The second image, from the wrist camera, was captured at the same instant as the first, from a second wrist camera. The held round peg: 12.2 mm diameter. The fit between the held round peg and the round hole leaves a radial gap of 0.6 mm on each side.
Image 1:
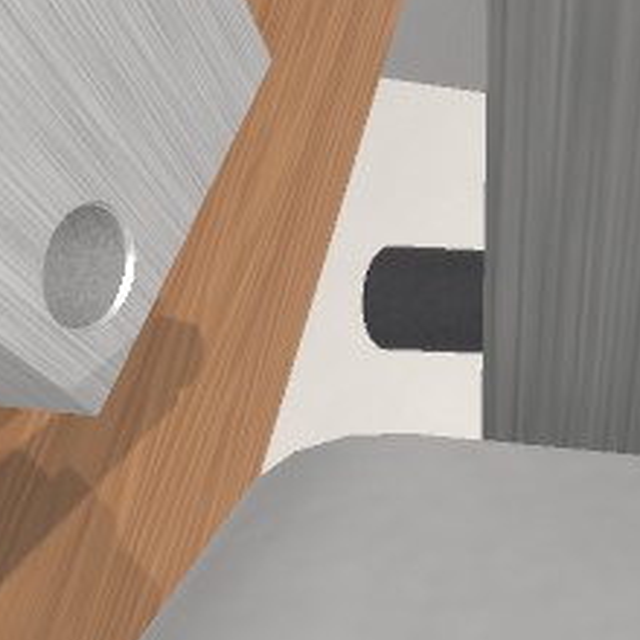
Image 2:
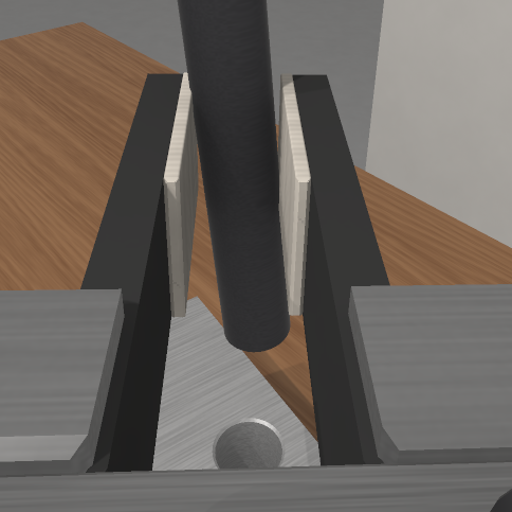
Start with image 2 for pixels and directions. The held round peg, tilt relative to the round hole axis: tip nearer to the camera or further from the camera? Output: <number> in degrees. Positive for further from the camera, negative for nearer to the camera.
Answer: 1

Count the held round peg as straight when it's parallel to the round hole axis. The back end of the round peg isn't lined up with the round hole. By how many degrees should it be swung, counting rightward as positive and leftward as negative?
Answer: +5°

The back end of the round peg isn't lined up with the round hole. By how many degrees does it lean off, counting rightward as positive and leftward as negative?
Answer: -5°

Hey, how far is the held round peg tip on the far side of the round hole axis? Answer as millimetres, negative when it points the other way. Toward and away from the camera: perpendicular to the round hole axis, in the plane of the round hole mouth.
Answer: 3
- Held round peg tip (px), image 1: [381, 297]
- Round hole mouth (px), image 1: [92, 267]
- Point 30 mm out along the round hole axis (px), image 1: [377, 302]
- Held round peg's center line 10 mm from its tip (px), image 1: [468, 301]
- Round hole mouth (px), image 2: [248, 449]
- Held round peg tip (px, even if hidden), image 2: [257, 329]
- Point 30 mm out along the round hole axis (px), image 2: [250, 340]
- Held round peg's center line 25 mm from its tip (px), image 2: [245, 219]
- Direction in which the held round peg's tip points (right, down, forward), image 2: [0.06, 0.87, 0.49]
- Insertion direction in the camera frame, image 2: [-0.03, 0.88, 0.48]
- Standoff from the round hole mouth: 29 mm
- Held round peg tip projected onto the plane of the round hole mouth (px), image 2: [255, 433]
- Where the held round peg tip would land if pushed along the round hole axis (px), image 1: [114, 264]

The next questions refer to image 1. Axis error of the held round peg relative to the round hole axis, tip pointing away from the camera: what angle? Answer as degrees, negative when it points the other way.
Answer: 3

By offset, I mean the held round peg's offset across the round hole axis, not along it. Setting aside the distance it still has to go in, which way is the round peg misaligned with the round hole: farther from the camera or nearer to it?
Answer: Farther

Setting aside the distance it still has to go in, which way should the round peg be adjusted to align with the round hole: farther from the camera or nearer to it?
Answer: Nearer

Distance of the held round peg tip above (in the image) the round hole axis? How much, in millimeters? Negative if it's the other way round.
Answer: 1

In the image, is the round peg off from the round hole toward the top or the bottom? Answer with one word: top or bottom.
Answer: top
